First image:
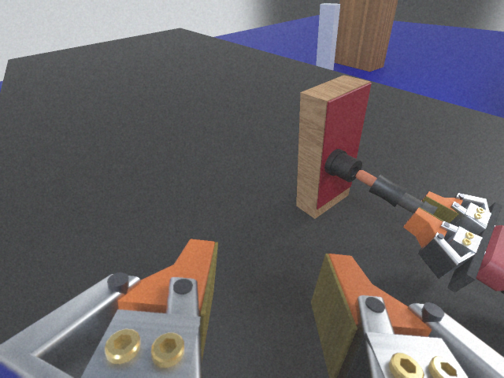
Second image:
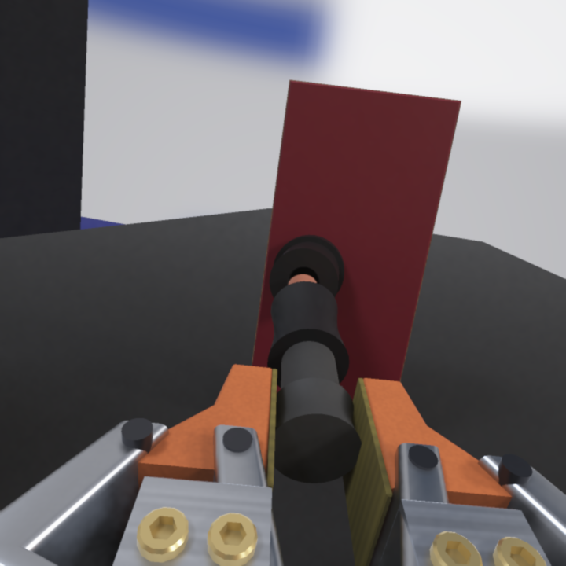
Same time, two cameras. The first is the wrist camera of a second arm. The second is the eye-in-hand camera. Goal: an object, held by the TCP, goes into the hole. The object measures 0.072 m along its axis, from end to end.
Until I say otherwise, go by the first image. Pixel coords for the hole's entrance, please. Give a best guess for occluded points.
(354, 171)

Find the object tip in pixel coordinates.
(357, 173)

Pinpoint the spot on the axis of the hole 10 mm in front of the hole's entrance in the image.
(363, 175)

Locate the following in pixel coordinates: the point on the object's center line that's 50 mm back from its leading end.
(406, 201)

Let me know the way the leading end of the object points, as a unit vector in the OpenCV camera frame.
[-0.73, -0.54, 0.42]

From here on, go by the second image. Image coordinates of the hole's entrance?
(303, 282)

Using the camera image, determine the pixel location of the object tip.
(302, 285)

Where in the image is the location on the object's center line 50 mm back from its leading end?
(309, 377)

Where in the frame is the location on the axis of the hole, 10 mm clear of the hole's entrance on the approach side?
(300, 289)

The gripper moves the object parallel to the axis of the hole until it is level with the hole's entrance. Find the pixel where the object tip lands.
(303, 282)

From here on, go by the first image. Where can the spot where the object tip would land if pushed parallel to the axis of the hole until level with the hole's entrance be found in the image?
(354, 171)

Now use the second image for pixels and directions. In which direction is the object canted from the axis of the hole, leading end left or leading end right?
left

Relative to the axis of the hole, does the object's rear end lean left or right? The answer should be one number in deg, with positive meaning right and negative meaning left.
7

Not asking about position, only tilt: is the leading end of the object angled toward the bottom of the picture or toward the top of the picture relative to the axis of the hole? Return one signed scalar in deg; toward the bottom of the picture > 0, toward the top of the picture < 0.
-13
